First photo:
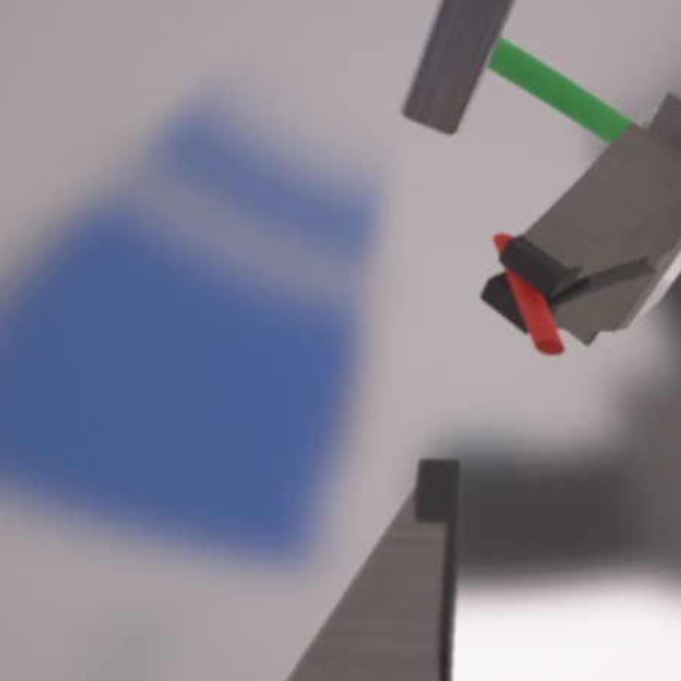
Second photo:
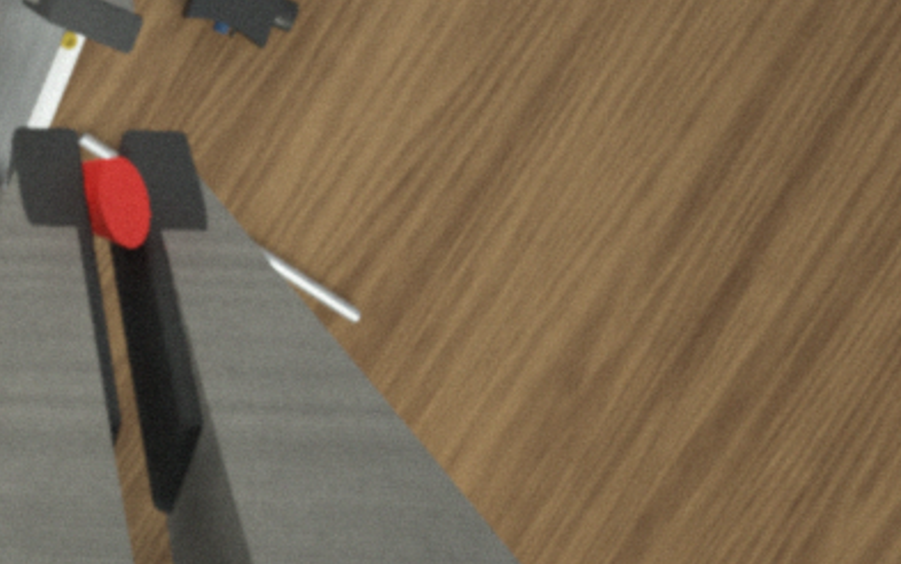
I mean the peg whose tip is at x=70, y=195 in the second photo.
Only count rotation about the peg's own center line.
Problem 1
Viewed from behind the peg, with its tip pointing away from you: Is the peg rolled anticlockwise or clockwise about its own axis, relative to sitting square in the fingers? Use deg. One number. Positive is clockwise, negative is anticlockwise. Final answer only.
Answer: -10
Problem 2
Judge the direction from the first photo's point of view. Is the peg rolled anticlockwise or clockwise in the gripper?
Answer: clockwise
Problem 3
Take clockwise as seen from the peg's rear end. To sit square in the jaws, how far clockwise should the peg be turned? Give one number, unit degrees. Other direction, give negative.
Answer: 10
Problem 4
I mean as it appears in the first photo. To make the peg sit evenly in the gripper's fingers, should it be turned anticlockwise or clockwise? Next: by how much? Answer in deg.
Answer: 10° anticlockwise
